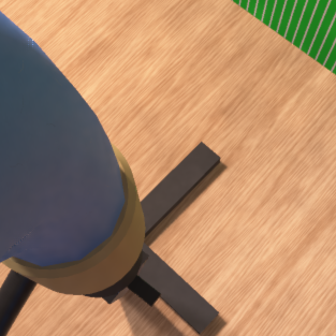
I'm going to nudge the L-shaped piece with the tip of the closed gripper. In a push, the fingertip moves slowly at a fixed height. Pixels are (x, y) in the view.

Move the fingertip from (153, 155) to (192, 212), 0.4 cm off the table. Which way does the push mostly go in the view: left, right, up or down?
down

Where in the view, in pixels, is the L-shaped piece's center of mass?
(165, 235)

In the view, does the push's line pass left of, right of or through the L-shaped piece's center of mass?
Right of it

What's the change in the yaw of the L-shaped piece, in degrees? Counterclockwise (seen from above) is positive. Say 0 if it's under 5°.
-21
